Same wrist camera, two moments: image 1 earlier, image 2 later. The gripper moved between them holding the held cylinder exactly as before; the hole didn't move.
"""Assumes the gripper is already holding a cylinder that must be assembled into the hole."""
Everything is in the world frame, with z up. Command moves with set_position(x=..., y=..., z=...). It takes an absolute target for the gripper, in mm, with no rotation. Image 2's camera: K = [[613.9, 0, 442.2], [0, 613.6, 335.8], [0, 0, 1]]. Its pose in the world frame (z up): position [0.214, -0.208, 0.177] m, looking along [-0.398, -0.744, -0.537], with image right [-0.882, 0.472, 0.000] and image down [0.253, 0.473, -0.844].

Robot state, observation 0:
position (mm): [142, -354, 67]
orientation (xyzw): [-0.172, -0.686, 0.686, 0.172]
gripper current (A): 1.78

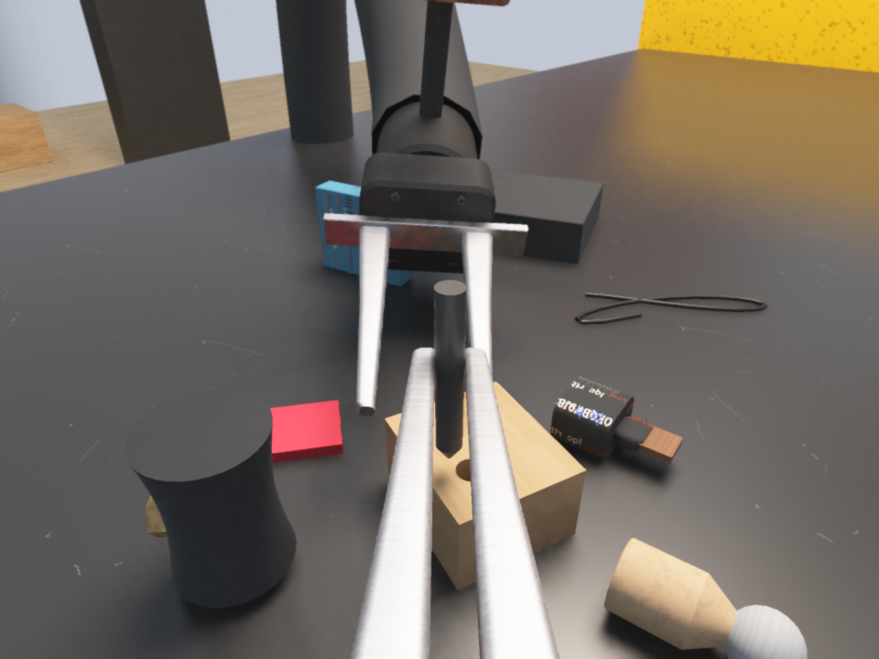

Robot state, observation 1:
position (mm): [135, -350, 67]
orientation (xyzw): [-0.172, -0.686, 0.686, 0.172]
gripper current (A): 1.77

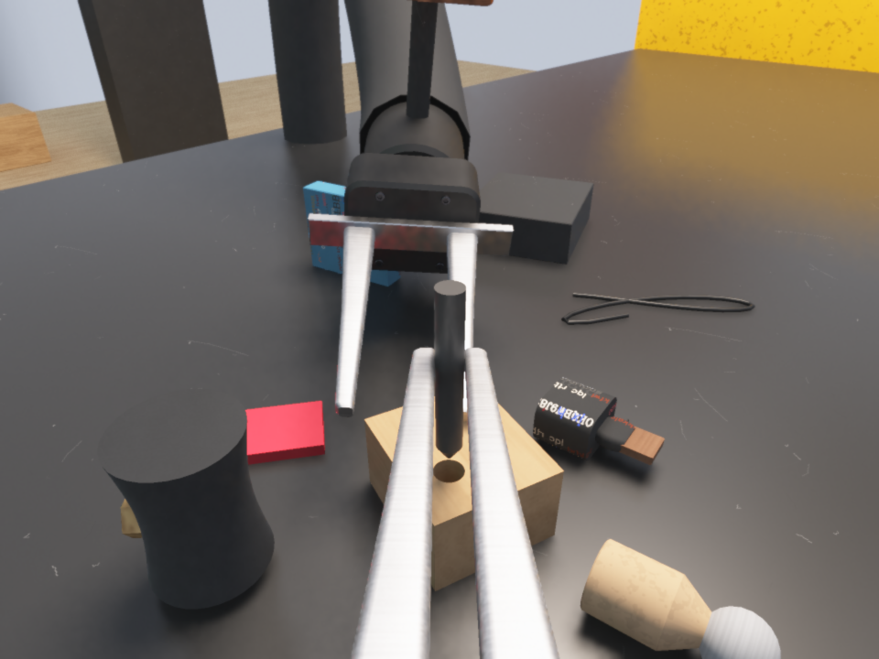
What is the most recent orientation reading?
[-0.172, -0.686, 0.686, 0.172]

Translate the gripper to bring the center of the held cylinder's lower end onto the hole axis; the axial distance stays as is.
set_position(x=135, y=-350, z=67)
